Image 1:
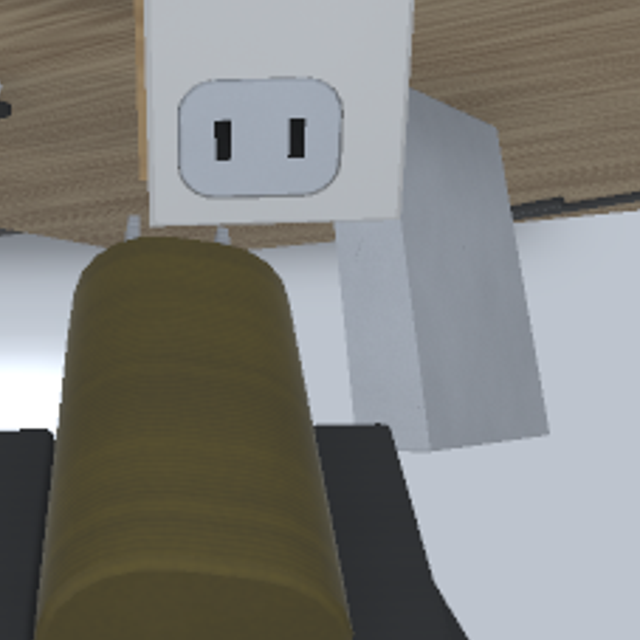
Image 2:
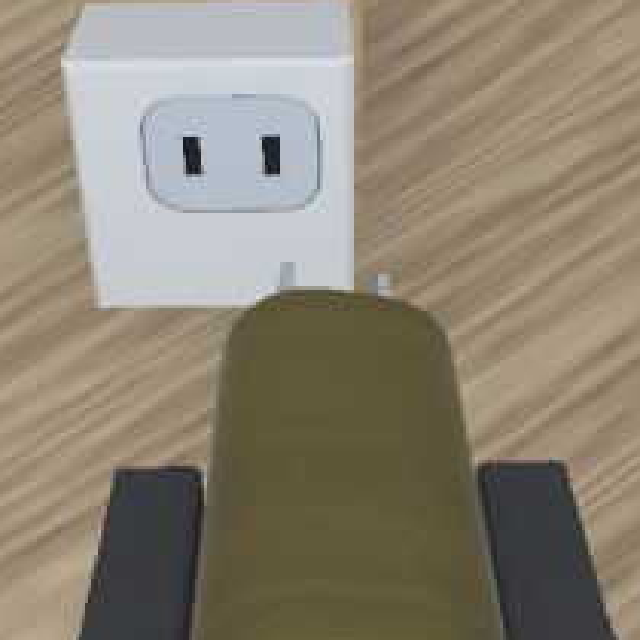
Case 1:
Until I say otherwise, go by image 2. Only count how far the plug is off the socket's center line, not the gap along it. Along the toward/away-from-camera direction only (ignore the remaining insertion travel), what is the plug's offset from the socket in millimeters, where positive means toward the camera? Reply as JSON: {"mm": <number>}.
{"mm": 1}
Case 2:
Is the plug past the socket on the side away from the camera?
No
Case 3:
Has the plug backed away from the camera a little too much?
No
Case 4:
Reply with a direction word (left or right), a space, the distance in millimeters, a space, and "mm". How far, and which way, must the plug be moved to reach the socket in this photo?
left 16 mm
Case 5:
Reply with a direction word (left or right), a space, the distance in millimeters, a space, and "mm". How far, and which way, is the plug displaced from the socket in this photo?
right 16 mm
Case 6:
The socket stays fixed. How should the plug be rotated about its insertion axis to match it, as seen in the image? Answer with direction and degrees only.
counterclockwise 10 degrees
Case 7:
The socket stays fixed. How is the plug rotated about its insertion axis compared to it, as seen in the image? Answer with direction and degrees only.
clockwise 10 degrees
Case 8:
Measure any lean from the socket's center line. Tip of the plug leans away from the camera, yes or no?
Yes
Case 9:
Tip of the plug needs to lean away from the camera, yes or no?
No
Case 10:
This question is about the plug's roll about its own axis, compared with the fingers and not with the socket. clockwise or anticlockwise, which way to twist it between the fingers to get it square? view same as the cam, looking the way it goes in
anticlockwise
